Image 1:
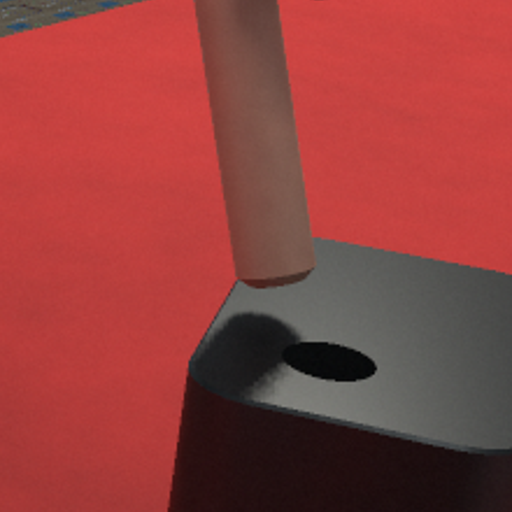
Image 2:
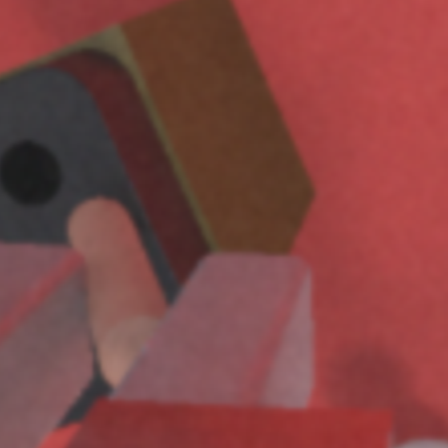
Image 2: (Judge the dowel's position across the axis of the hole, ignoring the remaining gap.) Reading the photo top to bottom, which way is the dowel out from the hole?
Toward the bottom
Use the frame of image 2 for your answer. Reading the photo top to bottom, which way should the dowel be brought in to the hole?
Toward the top
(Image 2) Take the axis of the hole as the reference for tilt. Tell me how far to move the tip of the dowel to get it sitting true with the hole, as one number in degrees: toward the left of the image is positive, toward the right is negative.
-20°
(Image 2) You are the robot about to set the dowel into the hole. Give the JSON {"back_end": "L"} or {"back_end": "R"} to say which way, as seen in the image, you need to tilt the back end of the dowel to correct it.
{"back_end": "L"}
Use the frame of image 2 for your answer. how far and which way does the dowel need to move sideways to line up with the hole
11.1 mm left
